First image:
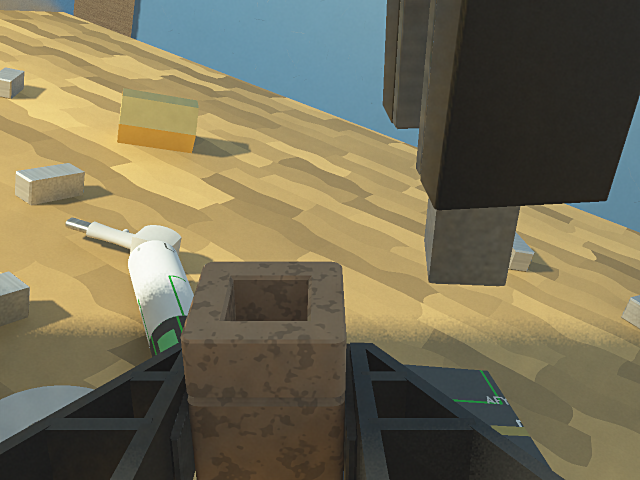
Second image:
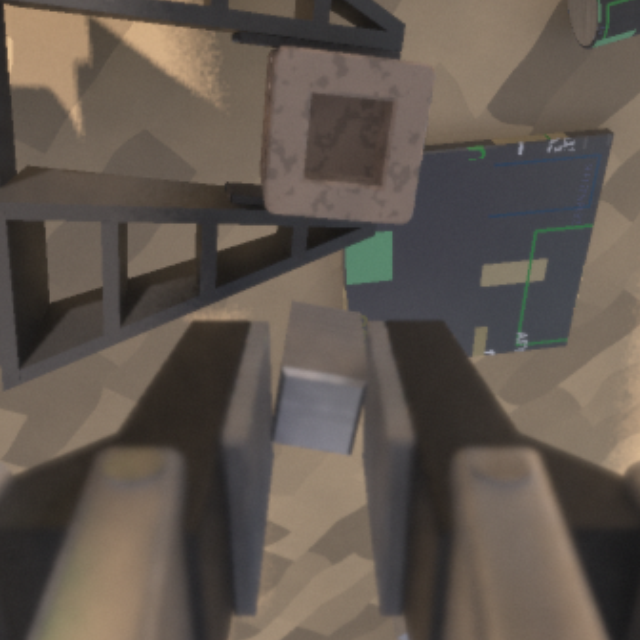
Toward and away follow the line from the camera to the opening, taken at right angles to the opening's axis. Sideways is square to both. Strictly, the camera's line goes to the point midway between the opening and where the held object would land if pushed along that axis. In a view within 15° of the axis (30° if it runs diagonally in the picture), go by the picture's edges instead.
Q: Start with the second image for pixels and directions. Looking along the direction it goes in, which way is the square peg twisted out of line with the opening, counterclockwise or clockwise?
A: It's twisted 4° clockwise out of line.

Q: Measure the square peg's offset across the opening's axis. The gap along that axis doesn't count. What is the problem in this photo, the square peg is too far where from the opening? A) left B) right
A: A

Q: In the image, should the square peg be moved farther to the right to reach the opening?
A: Yes

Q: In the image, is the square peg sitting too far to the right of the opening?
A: No

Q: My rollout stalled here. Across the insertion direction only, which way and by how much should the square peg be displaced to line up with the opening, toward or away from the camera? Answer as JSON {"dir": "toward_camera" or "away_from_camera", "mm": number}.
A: {"dir": "toward_camera", "mm": 24.8}

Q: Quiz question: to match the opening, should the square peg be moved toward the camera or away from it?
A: Toward it

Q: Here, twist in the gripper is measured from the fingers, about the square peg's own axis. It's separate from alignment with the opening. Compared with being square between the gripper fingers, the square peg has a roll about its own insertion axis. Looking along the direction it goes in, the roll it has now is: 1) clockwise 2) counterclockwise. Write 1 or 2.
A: 1

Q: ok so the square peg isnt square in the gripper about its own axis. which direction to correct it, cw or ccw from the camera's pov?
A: ccw

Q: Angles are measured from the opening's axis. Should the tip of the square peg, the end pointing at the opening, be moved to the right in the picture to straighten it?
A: No

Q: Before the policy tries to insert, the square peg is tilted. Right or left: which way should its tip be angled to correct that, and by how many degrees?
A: Left, 6 degrees

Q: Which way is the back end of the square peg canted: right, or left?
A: It's canted left.

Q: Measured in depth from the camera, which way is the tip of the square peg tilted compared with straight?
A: Away from the camera

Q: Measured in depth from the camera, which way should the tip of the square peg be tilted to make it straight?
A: Toward the camera

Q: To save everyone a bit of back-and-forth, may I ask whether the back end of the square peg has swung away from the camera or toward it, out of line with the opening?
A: Toward
